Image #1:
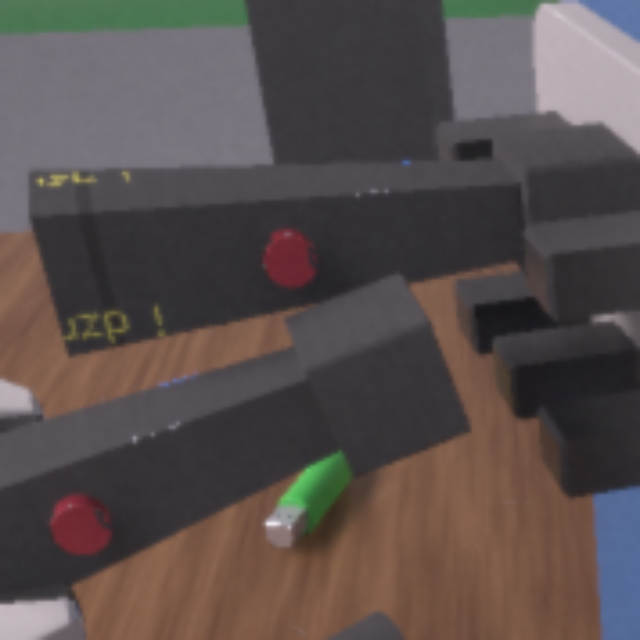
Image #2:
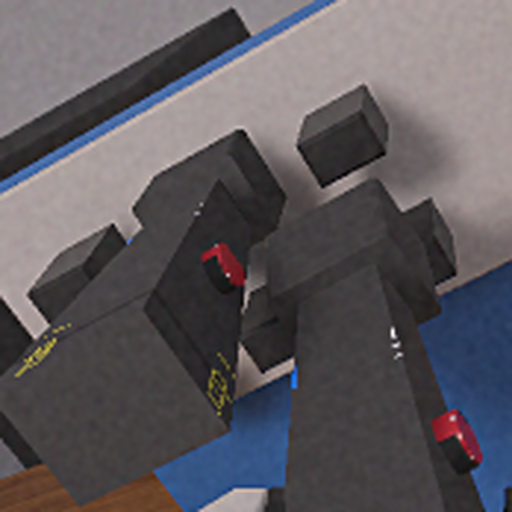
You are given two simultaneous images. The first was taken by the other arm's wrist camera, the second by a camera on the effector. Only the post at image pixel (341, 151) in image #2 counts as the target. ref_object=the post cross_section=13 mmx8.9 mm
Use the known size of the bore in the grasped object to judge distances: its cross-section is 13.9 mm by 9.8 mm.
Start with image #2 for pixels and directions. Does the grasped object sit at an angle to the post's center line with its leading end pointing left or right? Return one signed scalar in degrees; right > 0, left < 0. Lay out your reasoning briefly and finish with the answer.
Leading end at (346, 242)
50 mm back along its center line: (380, 471)
If it were straight, that would be at (326, 404)
The difference has a component of 64.8 px right
At about 8.45 px/mm, that's 64.8 / 8.45 = 7.7 mm
Its back end leans asin(7.7 / 50) = 9° that way, so its leading end points left
Final answer: -9
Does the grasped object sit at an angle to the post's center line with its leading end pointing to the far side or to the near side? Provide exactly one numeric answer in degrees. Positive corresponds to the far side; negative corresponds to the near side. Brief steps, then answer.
Leading end at (346, 242)
50 mm back along its center line: (380, 471)
If it were straight, that would be at (326, 404)
The difference has a component of 66.4 px to the far side
At about 7.25 px/mm, that's 66.4 / 7.25 = 9.2 mm
Its back end leans asin(9.2 / 50) = 11° that way, so its leading end points to the near side
Final answer: -11
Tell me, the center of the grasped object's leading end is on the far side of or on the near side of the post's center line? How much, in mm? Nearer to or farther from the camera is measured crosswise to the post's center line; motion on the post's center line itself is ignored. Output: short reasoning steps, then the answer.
Image #2: leading end at (346, 242), post at (341, 151)
Image #1: leading end at (436, 351), post at (535, 273)
Let g be the gap along the axis, d the offset away from image #2's camera, and s the offset to the right in image #2
s ≈ 2.9 mm
In image #2 it looks 14.4 mm out along the axis: 0.29 g + 0.96 d - 0.03 s = 14.4
In image #1 it looks 15.0 mm out along the axis: 0.98 g + 0.18 d - 0.12 s = 15.0
Solving: g = 13.6 mm, d = 11.0 mm
Final answer: 11.0 mm to the far side
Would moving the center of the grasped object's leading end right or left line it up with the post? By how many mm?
2.9 mm left
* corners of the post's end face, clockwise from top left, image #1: (522, 233), (544, 259), (548, 314), (527, 286)
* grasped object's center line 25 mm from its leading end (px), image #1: (264, 419)
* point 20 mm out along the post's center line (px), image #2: (334, 189)
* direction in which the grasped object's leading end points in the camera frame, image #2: [-0.13, -0.55, 0.83]
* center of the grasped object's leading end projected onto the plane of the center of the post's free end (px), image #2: (349, 213)
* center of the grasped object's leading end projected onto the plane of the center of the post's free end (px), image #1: (533, 337)
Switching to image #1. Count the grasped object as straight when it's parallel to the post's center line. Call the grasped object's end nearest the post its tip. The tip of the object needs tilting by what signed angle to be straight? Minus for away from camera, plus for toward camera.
-4°
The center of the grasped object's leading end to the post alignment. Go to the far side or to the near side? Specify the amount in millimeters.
7.8 mm to the near side
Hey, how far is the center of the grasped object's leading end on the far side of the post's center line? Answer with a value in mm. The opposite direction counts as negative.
7.8
